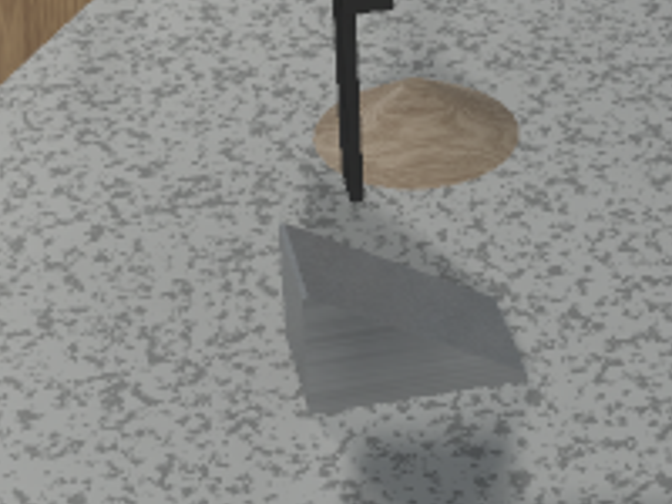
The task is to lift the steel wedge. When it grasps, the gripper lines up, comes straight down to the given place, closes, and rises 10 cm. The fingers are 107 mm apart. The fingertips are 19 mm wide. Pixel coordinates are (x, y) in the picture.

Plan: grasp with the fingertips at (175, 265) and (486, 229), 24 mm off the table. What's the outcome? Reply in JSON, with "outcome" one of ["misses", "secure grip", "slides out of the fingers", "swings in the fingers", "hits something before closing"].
{"outcome": "misses"}
